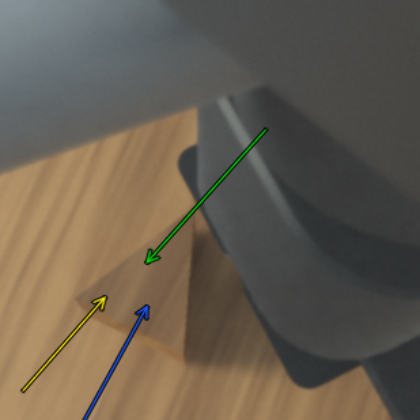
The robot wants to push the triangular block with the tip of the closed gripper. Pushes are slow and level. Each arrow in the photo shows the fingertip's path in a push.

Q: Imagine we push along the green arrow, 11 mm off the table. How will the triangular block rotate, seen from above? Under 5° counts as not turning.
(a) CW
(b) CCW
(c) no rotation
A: b
